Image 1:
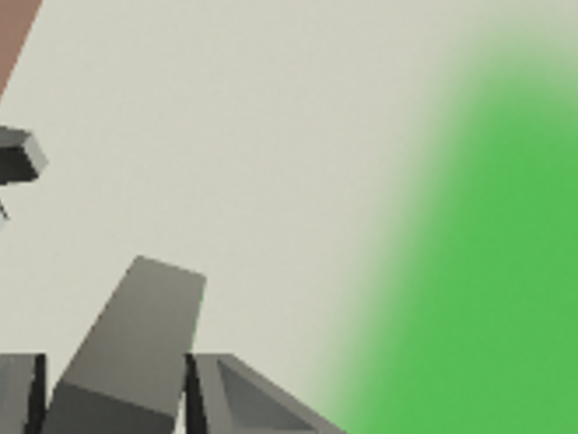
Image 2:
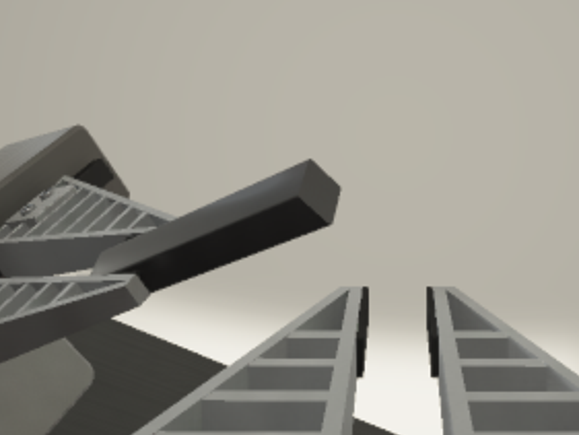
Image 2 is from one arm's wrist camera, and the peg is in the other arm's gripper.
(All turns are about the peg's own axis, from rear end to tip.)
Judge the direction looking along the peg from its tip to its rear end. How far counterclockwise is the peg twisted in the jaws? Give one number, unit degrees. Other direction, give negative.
15.8

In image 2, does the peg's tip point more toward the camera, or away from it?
toward

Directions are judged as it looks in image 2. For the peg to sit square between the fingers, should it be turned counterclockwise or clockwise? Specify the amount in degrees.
15.8° clockwise
